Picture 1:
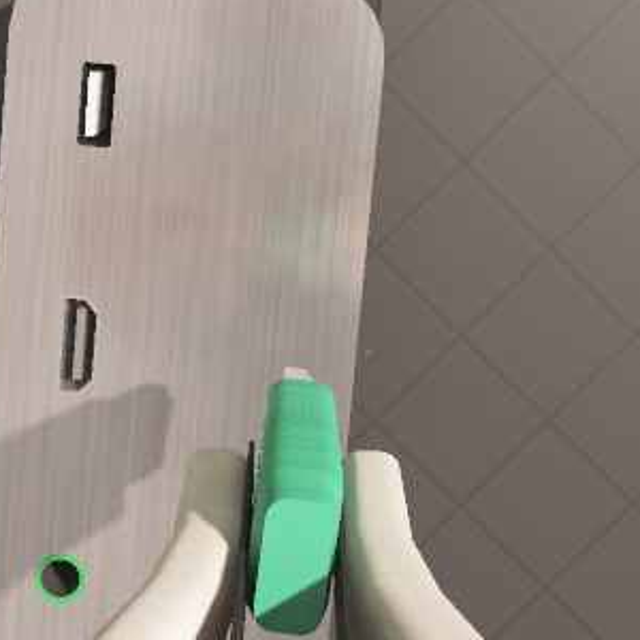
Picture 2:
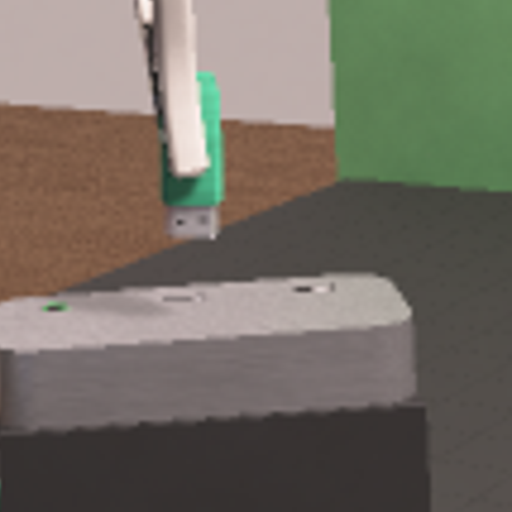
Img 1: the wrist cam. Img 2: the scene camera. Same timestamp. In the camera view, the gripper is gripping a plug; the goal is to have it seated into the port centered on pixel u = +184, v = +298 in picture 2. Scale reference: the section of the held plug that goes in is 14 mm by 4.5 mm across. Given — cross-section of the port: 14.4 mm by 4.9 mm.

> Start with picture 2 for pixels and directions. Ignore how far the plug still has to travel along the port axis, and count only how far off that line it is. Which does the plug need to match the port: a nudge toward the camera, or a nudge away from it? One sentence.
It needs a nudge away from the camera.
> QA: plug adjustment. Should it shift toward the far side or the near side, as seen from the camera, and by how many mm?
Far side, 32.9 mm
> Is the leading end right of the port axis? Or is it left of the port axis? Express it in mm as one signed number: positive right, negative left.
3.1
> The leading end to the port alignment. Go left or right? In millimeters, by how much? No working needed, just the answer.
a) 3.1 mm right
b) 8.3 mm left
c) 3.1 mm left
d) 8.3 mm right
c
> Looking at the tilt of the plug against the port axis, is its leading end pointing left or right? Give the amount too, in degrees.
3° left
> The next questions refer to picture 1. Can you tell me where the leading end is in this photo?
[295, 420]
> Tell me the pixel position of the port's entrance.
[78, 345]
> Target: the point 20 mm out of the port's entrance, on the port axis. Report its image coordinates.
[51, 389]
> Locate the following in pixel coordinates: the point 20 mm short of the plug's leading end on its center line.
[294, 475]
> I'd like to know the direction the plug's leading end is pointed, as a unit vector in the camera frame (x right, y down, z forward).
[-0.02, -0.04, 1.00]
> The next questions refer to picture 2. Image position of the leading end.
[191, 235]
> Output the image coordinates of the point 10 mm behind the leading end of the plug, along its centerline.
[191, 198]
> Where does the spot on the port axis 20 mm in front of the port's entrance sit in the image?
[180, 230]
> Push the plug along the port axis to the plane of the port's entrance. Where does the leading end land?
[197, 329]
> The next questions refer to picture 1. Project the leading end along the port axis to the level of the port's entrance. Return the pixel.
[294, 359]
